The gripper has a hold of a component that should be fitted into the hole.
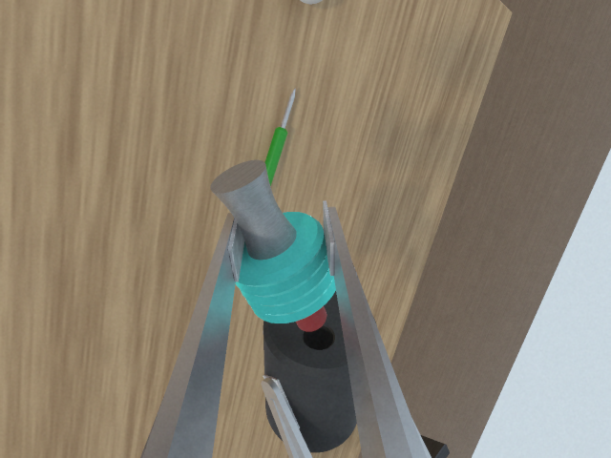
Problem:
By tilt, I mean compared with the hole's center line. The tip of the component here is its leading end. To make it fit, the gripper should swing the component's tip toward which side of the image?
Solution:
Left
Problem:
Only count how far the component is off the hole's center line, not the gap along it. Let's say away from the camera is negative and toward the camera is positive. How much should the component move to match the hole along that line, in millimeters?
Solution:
-3.5 mm
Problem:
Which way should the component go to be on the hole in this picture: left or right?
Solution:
right
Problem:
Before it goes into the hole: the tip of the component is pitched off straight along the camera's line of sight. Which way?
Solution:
Away from the lens
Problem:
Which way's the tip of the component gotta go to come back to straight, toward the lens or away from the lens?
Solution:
Toward
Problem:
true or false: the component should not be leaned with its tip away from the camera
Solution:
true
